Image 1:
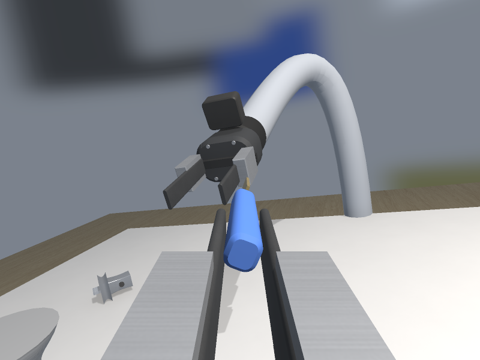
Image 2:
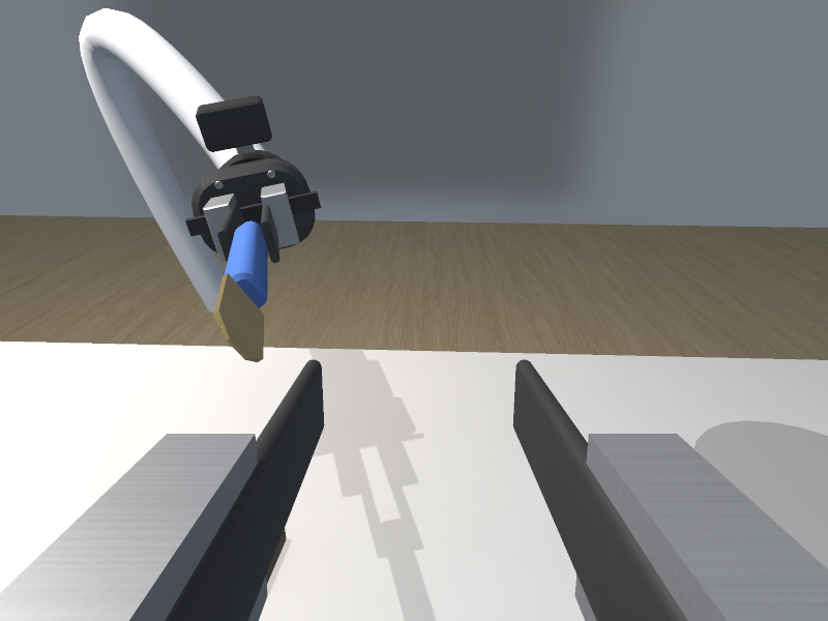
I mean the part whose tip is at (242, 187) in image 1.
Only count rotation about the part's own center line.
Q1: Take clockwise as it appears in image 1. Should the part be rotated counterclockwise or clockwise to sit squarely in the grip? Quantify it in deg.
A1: 22° counterclockwise
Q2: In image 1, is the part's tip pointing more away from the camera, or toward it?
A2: Away
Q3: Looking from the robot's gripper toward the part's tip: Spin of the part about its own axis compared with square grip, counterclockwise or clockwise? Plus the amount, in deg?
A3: 22° clockwise
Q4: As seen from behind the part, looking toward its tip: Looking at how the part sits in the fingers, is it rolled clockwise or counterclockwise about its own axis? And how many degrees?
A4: 22° clockwise
